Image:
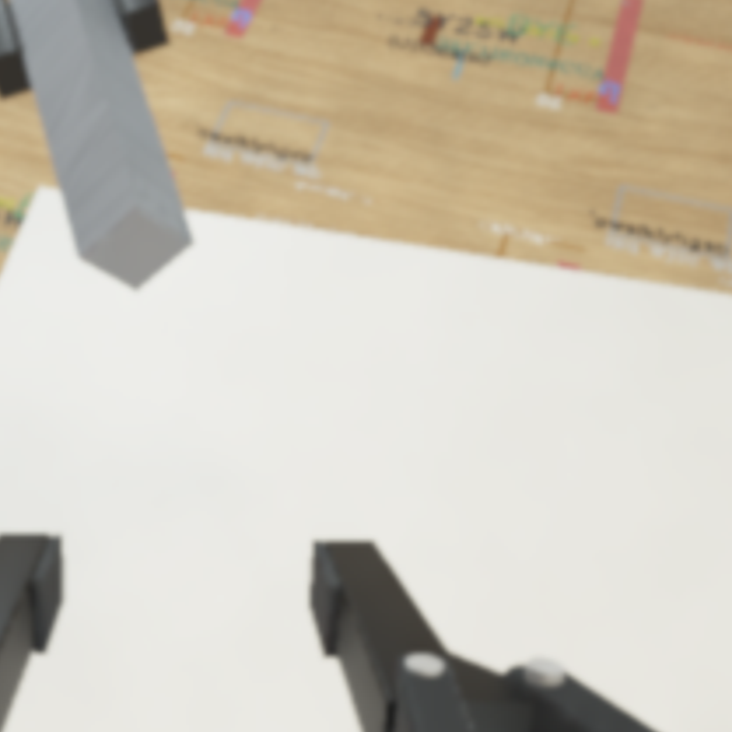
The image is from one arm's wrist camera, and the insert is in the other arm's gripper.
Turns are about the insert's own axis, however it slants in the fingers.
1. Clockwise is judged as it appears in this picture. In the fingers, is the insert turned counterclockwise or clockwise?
Counterclockwise

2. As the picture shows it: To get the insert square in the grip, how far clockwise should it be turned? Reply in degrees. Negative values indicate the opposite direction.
31

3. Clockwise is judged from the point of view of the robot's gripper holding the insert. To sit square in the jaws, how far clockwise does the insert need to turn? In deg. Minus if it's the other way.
-31

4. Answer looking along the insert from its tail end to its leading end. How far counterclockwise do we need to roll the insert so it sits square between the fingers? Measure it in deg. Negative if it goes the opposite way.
31
